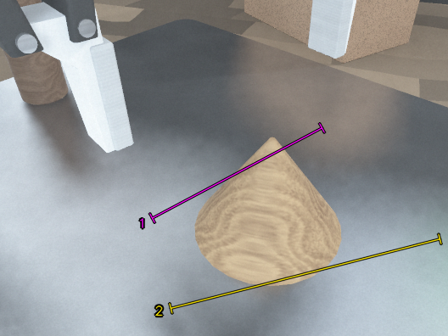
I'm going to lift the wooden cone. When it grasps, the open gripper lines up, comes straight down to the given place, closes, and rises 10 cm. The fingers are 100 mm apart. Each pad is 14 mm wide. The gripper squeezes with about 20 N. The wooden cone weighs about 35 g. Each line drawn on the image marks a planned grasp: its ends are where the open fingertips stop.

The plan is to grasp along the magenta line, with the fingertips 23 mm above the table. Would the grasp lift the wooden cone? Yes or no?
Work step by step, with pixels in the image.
Open fingertips: [152, 218] and [321, 127]
Way in: clear.
The fingers overlap it by 12 mm from their tips.
They meet a corner or a slope.
That's too steep for friction to hold.
Answer: No
